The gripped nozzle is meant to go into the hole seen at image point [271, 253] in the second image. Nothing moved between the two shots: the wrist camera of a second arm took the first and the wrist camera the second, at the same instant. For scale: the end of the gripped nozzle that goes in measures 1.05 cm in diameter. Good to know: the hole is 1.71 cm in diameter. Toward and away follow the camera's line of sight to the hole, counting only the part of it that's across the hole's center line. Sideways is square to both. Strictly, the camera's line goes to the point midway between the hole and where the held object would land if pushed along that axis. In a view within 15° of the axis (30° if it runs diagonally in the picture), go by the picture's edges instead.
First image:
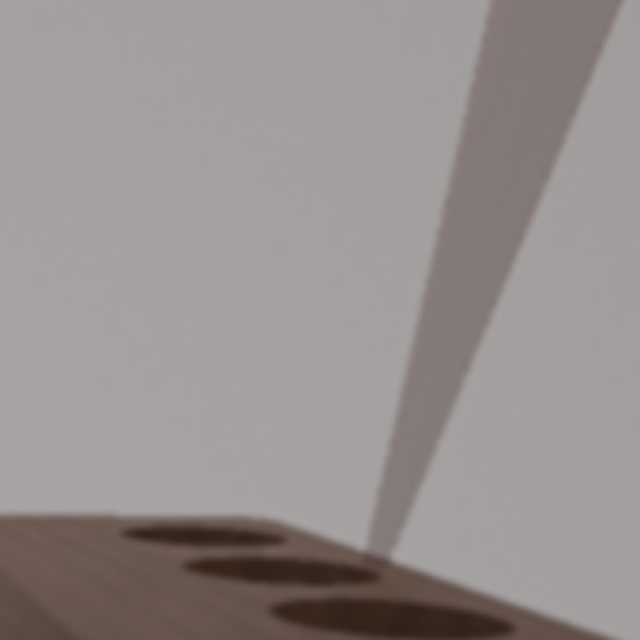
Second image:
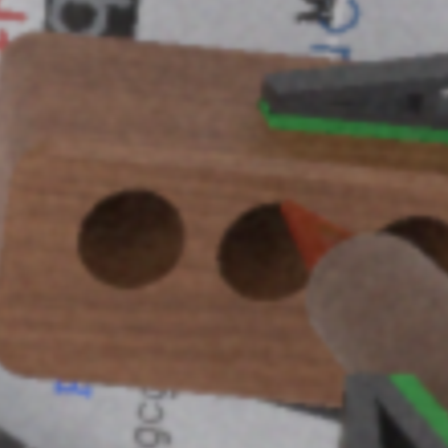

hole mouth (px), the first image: (279, 570)
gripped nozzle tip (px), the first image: (374, 565)
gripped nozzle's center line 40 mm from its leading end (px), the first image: (526, 91)
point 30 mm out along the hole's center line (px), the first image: (328, 218)
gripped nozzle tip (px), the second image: (287, 206)
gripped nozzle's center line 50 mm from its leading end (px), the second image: (360, 285)
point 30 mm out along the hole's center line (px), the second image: (313, 339)
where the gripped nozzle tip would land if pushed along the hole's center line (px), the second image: (287, 205)
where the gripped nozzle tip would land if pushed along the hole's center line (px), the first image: (373, 571)
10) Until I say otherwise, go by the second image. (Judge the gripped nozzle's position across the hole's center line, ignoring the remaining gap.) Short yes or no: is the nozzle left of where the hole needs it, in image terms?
No
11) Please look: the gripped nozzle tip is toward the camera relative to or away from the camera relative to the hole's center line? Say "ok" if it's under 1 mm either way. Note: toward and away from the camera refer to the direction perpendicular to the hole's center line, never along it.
toward
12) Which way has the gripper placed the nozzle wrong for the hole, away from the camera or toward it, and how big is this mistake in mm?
Toward the camera, 6.2 mm.
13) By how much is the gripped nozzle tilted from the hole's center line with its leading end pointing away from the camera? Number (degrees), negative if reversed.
11
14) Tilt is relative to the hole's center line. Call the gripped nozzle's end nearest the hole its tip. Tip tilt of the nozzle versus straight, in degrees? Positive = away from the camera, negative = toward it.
+11°
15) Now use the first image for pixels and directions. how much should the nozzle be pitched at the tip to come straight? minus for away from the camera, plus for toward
-8°
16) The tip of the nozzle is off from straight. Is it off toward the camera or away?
toward
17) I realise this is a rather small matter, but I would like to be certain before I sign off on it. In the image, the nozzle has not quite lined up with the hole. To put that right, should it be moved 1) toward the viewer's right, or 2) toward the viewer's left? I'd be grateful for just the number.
2
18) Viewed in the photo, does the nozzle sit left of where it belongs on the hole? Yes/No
No
